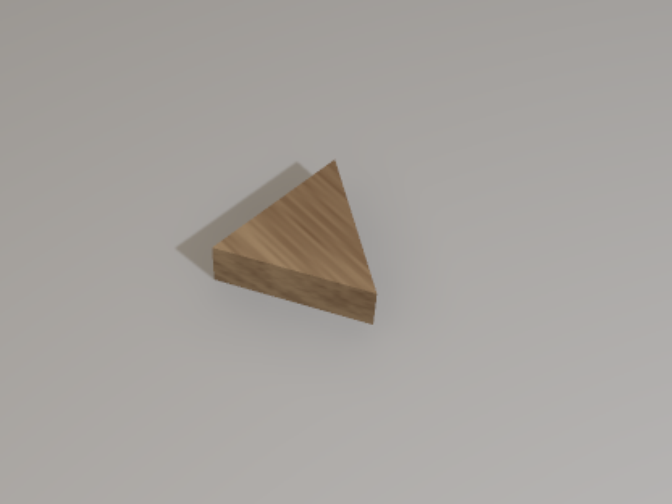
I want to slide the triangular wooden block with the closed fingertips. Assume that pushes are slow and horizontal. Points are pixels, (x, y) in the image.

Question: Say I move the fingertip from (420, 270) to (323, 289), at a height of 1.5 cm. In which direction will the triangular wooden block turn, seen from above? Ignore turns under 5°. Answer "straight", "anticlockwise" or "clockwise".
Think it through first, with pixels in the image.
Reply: In the image, it goes mostly left.
The center of mass is at (307, 248). Projected to the push's height, it's at (307, 243).
The push's line passes below the center of mass.
Pushing left, below the center of mass, turns it clockwise.
Answer: clockwise
